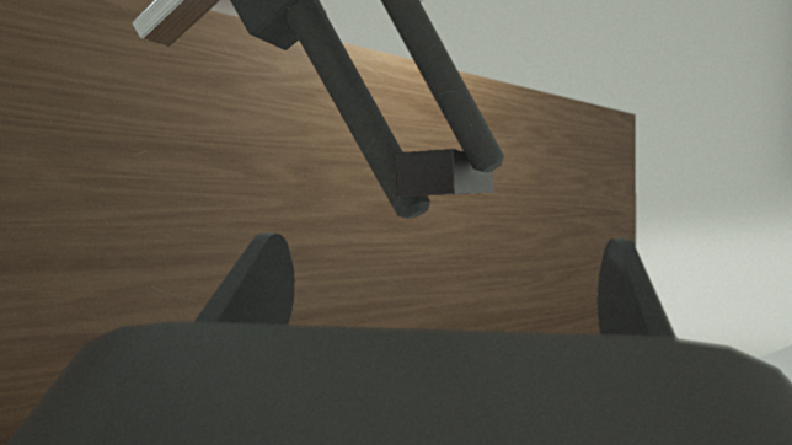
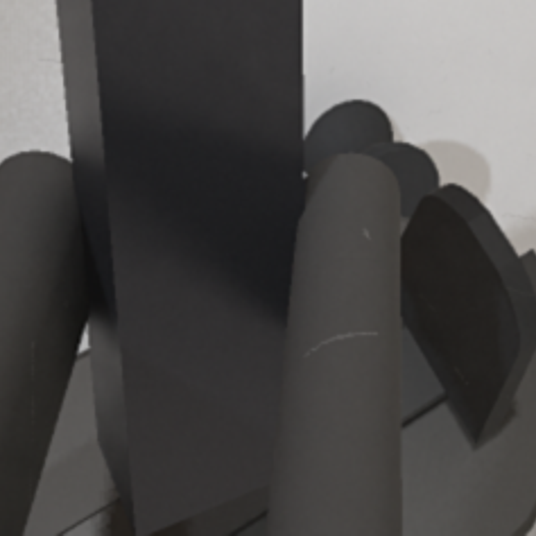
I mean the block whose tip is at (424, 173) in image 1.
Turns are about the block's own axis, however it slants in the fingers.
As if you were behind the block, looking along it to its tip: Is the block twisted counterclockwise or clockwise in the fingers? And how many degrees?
27.6° counterclockwise
